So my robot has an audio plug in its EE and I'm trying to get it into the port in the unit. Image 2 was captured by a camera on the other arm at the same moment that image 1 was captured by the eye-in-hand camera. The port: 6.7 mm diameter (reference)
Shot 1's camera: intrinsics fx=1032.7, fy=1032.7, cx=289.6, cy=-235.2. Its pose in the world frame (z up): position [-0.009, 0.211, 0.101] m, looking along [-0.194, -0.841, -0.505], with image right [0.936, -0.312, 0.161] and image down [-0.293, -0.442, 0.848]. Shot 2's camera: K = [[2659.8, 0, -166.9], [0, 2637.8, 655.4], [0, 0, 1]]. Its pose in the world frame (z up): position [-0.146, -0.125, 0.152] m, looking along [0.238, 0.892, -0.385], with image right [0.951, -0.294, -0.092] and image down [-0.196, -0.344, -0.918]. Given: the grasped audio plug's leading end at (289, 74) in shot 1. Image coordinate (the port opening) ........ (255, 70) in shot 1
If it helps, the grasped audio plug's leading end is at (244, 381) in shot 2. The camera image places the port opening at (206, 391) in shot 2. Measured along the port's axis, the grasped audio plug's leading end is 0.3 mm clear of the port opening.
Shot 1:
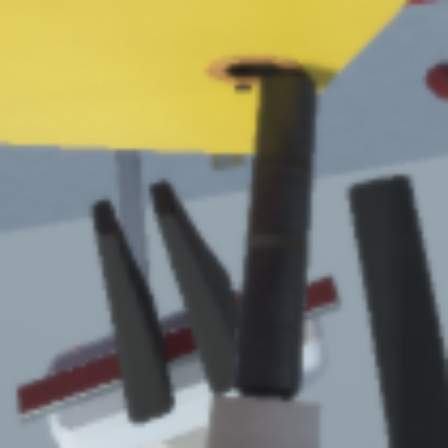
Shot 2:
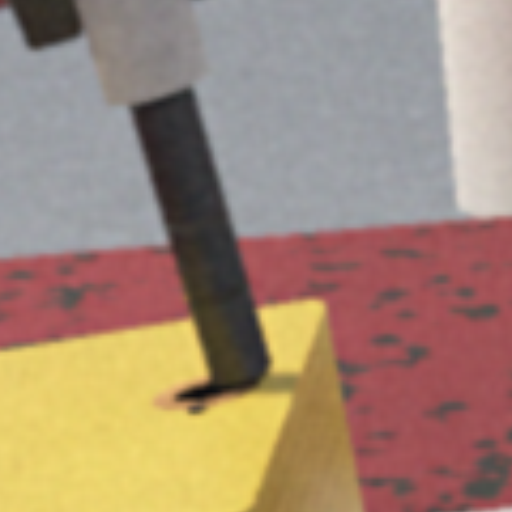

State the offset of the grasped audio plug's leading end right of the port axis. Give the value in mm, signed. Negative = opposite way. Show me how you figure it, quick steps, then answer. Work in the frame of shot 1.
Tip at (289, 74), port at (255, 70)
Gap along the axis ≈ 0.3 mm
Pushed straight in, it lands at (289, 71)
Its miss has a component of 34.2 px right
Scale that way ≈ 9.28 px/mm
Offset = 34.2 / 9.28 = 3.7 mm
So: 3.7
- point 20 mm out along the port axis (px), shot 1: (253, 276)
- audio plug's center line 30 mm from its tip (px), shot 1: (266, 400)
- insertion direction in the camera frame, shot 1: [-0.01, -0.84, 0.54]
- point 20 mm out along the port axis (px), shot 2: (166, 194)
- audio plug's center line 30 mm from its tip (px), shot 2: (158, 87)
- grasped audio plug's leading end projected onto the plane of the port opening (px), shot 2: (244, 384)
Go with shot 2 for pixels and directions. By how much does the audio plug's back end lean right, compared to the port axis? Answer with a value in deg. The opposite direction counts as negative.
-5
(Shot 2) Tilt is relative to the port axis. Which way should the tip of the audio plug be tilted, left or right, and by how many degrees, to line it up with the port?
Left, 5 degrees
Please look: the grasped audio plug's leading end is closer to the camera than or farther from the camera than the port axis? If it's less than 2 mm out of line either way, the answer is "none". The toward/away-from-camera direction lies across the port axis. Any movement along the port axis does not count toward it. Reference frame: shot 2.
none
